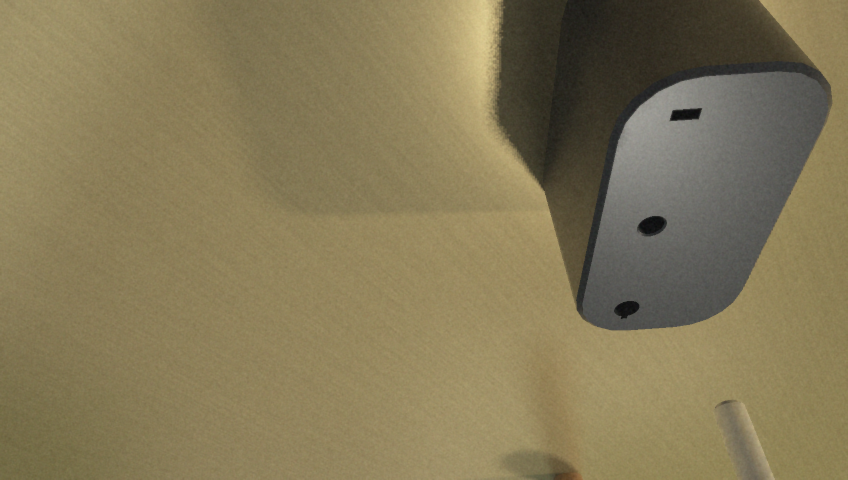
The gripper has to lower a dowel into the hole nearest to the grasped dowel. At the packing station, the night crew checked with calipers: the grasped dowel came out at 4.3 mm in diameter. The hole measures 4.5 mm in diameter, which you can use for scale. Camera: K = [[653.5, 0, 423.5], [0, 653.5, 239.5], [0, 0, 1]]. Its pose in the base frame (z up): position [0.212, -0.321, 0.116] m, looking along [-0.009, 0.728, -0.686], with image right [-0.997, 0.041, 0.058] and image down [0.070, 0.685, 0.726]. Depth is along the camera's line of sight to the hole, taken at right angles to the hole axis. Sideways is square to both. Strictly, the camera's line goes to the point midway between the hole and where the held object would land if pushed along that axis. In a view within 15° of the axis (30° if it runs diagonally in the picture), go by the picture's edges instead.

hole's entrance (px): (651, 226)
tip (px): (726, 404)
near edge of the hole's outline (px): (648, 218)
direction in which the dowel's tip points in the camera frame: [-0.08, -0.78, 0.61]
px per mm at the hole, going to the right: 6.0
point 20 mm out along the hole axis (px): (690, 318)
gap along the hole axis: 34 mm
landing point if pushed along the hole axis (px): (654, 232)
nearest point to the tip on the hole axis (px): (724, 399)

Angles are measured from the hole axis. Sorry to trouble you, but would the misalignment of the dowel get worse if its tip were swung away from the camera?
No

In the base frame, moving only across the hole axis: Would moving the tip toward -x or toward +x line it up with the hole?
+x

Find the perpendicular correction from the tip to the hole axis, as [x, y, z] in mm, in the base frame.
[0.9, -1.5, 0.0]

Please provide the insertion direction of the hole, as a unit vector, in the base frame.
[0.00, 0.00, -1.00]

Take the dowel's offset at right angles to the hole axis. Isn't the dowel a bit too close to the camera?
No

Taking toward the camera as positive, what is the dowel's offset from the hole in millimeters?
-2 mm
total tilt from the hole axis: 5°
